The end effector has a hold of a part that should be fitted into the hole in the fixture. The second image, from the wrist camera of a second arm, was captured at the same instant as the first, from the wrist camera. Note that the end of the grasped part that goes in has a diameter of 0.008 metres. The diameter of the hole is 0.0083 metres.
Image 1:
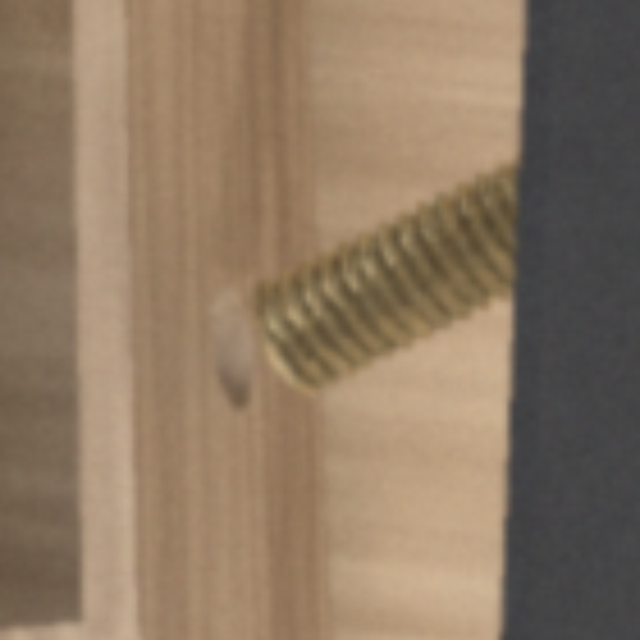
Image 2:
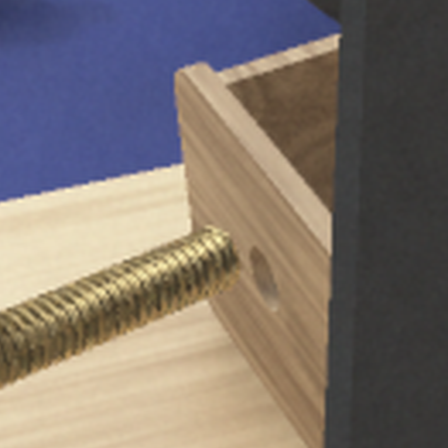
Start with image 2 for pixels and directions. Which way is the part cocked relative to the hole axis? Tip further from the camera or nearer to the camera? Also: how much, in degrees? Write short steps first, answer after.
If it were straight, the part would be seen about 75° from end-on
It's seen about 55° from end-on
Its tail end leans 75 - 55 = 20° nearer to the camera, so its tip points further from the camera
Final answer: Further, 20 degrees
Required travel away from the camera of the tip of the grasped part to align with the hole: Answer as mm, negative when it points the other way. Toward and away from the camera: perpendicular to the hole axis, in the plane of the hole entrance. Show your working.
Image 2: tip at (220, 256), hole at (264, 278)
Image 1: tip at (283, 341), hole at (232, 347)
Let g be the gap along the axis, d the offset away from image 2's camera, and s the offset downward in image 2
s ≈ -4.3 mm
In image 2 it looks 4.0 mm out along the axis: 0.96 g + 0.27 d = 4.0
In image 1 it looks -0.1 mm across the axis (down is positive): 0.9 d - 0.43 s = -0.1
Solving: g = 4.8 mm, d = -2.2 mm
Final answer: 2.2
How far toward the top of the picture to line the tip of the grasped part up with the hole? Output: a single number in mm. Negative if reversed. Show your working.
Tip at (220, 256), hole at (264, 278)
Gap along the axis ≈ 4.8 mm
Pushed straight in, it lands at (257, 243)
Its miss has a component of 35.7 px toward the top of the picture
Scale that way ≈ 8.3 px/mm
Offset = 35.7 / 8.3 = 4.3 mm
Final answer: -4.3
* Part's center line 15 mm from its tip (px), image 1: (488, 239)
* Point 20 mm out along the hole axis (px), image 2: (104, 339)
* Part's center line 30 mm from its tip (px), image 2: (3, 348)
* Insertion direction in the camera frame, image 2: [0.83, -0.27, 0.49]
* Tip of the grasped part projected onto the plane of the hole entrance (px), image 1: (209, 348)
